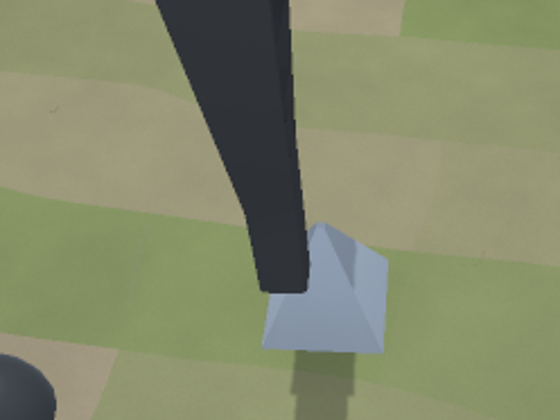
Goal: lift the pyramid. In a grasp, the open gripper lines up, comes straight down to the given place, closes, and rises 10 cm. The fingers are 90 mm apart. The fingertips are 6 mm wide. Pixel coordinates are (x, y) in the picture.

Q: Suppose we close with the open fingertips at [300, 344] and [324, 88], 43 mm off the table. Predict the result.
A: The fingers miss it, and close on air.
